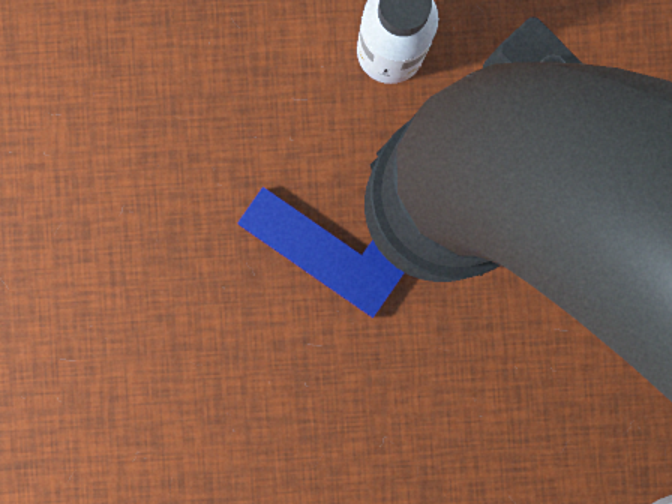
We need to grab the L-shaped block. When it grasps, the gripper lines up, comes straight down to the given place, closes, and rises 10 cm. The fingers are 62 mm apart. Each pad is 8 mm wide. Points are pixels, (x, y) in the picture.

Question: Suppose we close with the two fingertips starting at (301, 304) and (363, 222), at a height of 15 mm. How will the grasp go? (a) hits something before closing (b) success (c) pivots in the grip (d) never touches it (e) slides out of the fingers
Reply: d
